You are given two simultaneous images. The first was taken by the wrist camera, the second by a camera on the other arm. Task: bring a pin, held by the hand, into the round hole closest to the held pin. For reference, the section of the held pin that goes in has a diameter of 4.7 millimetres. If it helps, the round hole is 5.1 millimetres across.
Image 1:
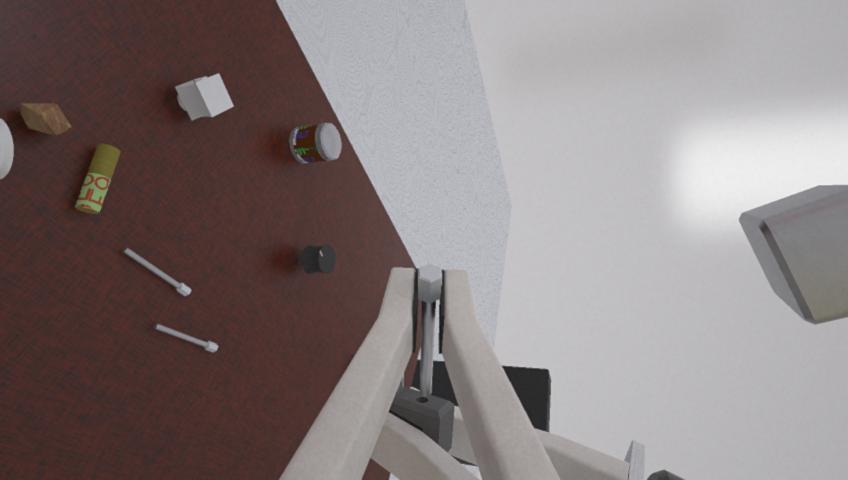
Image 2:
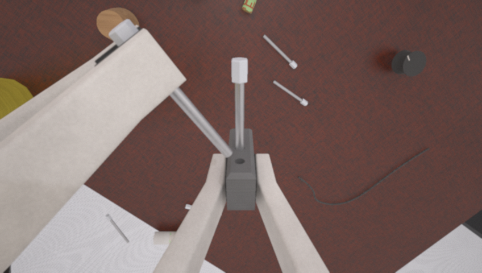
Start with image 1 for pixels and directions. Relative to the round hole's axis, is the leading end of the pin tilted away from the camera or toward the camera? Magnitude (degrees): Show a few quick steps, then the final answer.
If it were straight, the pin would be seen about 63° from end-on
It's seen about 31° from end-on
Its back end leans 63 - 31 = 32° toward the camera, so its leading end points away from the camera
Answer: Away, 32°
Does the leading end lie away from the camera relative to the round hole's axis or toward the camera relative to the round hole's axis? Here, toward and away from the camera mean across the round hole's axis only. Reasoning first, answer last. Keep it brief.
Image 1: leading end at [425, 391], round hole at [422, 399]
Image 2: leading end at [228, 153], round hole at [239, 160]
Let g be the gap along the axis, d the offset away from image 1's camera, and s the offset to the right in image 1
s ≈ 1.2 mm
In image 1 it looks 2.9 mm out along the axis: 0.88 g + 0.47 d = 2.9
In image 2 it looks -5.2 mm across the axis (right is positive): 0.9 d + 0.44 s = -5.2
Solving: g = 6.7 mm, d = -6.4 mm
Answer: Toward
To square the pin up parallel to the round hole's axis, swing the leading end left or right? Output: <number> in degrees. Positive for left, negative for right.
1
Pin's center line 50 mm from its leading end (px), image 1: [428, 310]
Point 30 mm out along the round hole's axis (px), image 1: [426, 331]
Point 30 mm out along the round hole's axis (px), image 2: [239, 105]
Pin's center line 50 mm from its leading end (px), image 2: [156, 70]
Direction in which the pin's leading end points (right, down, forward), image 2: [0.48, 0.63, 0.61]
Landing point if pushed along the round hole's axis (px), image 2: [229, 165]
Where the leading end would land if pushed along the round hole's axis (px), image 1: [424, 407]
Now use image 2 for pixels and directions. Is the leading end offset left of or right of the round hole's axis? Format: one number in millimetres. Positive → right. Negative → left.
-5.3
